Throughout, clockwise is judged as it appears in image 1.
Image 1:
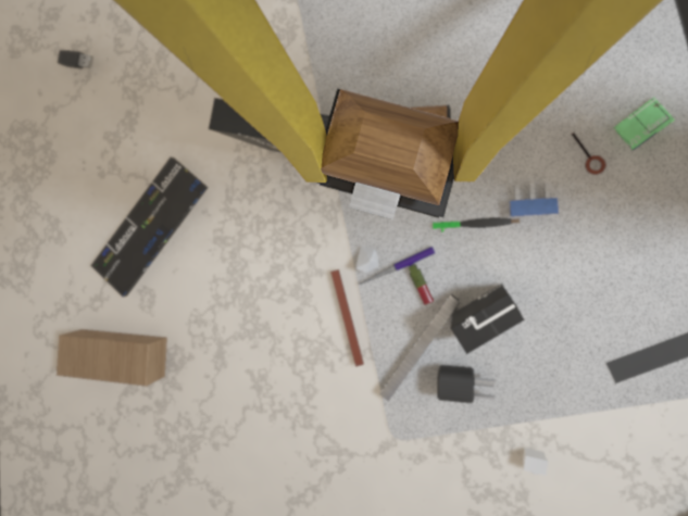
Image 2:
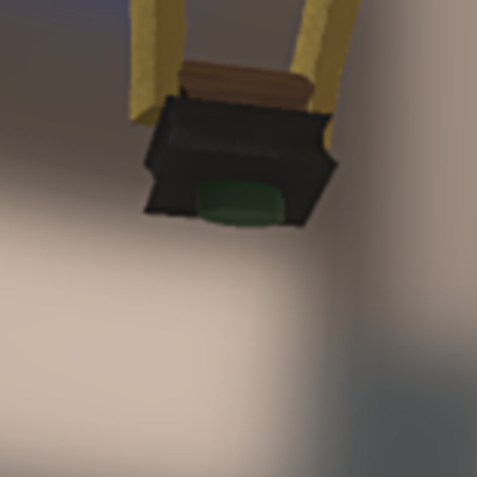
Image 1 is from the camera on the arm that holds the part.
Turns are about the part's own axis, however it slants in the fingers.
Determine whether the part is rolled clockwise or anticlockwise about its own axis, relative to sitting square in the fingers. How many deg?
15.7° clockwise
